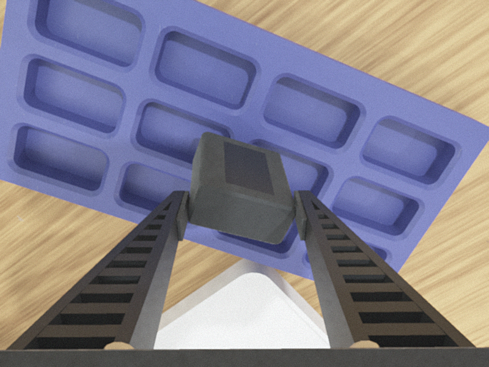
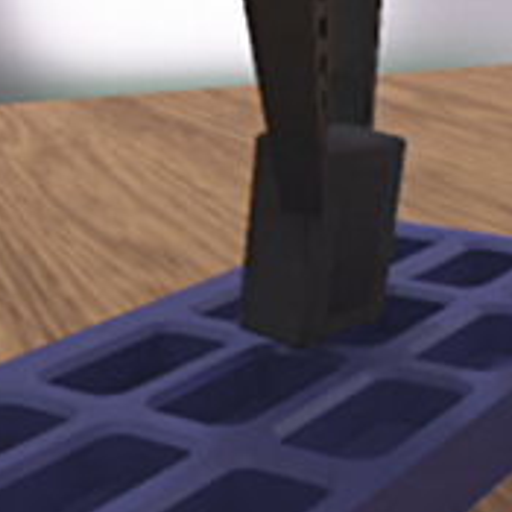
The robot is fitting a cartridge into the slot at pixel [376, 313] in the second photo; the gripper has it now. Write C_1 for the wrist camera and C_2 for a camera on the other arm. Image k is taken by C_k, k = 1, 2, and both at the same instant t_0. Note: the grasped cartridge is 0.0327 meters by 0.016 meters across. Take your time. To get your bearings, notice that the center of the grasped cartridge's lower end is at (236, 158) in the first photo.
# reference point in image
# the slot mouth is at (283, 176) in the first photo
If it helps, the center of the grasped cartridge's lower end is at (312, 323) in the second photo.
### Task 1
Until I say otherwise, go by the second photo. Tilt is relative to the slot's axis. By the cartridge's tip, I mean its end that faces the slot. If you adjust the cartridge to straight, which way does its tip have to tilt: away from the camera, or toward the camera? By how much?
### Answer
Away from the camera, 2 degrees
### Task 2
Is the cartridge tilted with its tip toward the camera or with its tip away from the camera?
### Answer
It's tilted 2° with its tip toward the camera.
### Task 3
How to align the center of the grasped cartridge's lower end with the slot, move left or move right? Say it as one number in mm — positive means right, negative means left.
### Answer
14
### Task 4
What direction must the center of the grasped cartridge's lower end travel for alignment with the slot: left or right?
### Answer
right
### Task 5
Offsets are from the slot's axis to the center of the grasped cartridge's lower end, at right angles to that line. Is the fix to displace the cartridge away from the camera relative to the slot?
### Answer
Yes
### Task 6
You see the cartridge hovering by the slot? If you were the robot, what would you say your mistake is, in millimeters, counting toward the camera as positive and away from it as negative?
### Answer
+17 mm
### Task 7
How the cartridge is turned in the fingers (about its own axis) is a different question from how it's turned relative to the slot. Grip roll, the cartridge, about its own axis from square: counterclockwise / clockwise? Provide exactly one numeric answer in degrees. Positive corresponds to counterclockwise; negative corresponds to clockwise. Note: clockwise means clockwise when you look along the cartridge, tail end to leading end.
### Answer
-20
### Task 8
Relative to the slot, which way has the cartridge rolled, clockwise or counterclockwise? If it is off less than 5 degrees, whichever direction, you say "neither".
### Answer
neither
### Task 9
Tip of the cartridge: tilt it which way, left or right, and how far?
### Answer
9° to the right
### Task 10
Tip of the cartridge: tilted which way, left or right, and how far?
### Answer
9° to the left
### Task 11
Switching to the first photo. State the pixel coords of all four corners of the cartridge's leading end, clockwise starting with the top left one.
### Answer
(204, 131), (279, 154), (266, 182), (194, 162)
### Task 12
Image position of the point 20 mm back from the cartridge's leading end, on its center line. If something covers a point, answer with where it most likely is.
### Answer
(239, 186)
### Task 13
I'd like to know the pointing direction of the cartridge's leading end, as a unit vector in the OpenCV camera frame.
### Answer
[-0.07, -0.55, 0.84]
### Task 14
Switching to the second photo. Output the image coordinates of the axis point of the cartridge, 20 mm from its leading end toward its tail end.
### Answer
(324, 227)
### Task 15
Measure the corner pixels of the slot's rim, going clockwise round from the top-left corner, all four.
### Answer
(291, 330), (382, 284), (456, 297), (369, 346)
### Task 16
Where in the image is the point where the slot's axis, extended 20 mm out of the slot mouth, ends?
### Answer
(374, 223)
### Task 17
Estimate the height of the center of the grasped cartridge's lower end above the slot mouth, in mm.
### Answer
4 mm
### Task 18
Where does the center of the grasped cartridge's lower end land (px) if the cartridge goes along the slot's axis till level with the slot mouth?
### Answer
(313, 342)
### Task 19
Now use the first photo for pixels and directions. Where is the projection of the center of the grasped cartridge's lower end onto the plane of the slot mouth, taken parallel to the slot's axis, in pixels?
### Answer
(236, 154)
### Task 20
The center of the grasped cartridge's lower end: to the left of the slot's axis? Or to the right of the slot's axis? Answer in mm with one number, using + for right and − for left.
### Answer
-18
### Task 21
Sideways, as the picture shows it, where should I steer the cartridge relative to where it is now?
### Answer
Further right
